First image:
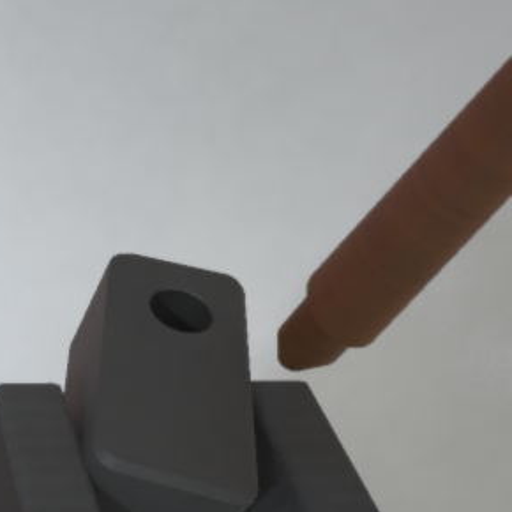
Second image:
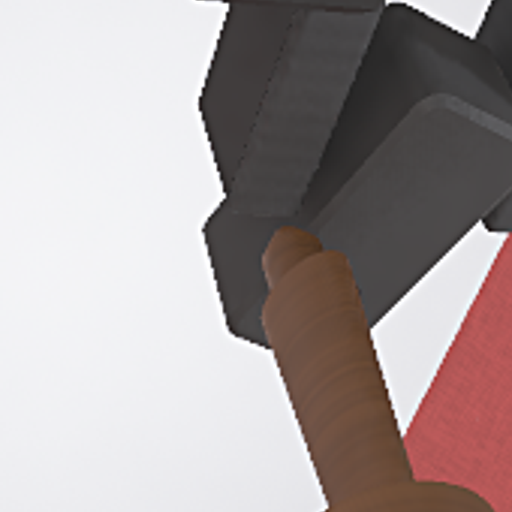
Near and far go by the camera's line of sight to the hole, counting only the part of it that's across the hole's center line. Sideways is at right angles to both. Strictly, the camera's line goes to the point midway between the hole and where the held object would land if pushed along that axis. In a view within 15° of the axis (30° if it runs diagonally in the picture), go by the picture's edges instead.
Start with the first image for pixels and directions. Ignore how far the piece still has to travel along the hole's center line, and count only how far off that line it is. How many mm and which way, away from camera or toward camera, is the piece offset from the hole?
1 mm toward the camera.
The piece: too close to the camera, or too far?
Too close
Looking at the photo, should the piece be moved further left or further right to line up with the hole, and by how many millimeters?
Further left, 11 mm
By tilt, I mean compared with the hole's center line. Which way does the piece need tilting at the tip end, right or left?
Right
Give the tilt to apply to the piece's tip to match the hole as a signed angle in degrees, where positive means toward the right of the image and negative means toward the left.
+2.1°
